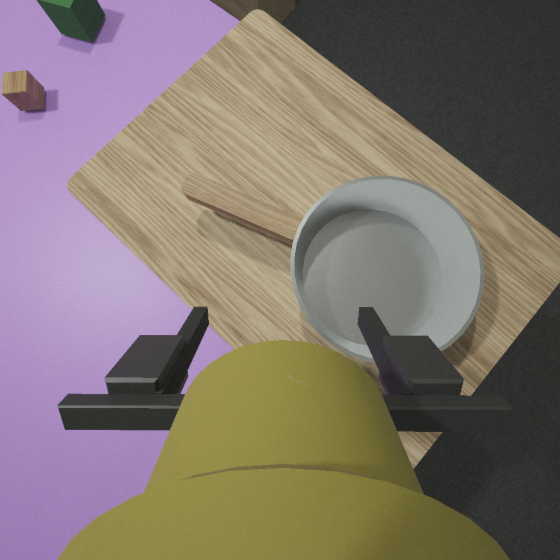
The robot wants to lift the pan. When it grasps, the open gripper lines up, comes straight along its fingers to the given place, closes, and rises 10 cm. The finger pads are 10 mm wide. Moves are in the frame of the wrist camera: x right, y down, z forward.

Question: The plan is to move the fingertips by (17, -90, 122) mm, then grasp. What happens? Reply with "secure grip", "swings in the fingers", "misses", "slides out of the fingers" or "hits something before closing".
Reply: slides out of the fingers
